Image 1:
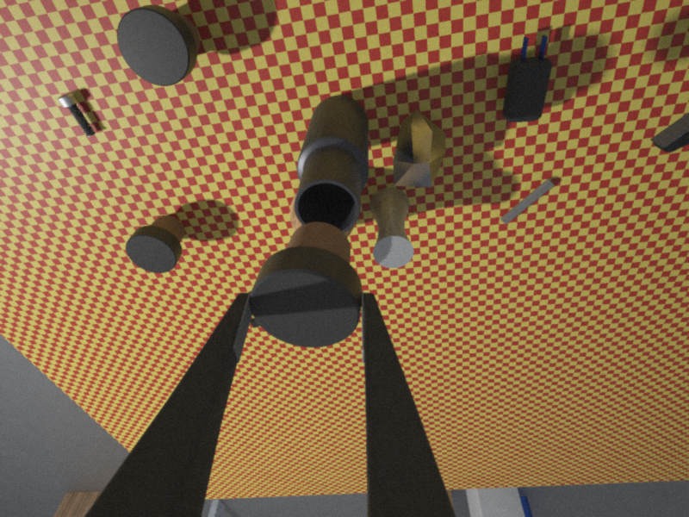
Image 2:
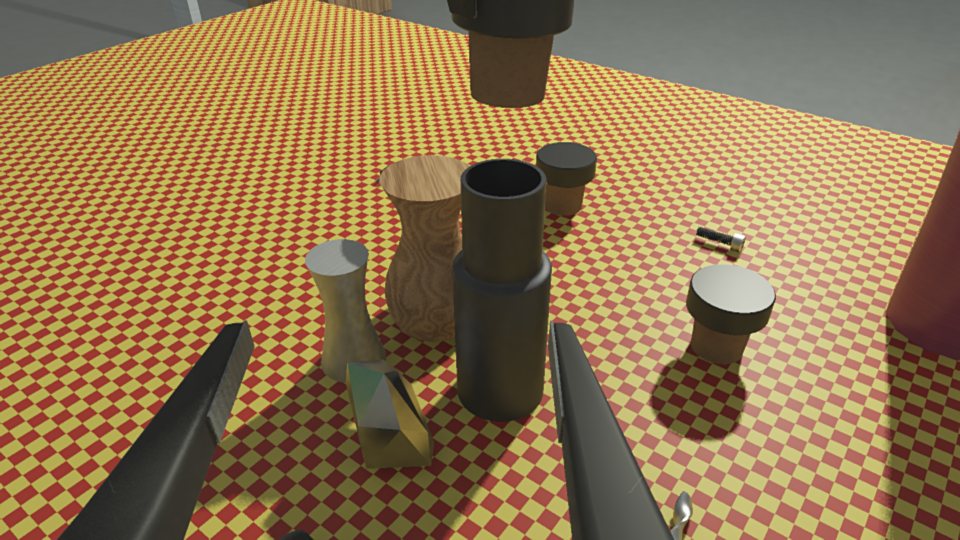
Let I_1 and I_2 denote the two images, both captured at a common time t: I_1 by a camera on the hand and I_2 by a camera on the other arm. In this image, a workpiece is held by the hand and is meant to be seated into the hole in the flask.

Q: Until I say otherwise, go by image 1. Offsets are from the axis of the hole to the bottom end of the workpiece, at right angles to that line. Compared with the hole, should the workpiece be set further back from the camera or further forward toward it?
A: Further back

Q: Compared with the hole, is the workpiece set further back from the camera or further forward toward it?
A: Further forward

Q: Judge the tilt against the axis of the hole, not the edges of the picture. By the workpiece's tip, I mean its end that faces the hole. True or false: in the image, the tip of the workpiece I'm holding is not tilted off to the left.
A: True
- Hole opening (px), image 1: x=327, y=209
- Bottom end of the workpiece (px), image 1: x=320, y=247
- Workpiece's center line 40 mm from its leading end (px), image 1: x=306, y=304
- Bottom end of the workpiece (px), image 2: x=507, y=94
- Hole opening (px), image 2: x=503, y=177
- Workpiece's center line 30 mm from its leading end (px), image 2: x=511, y=18
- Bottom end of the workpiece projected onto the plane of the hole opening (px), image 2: x=506, y=178
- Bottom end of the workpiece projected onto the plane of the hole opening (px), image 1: x=326, y=206
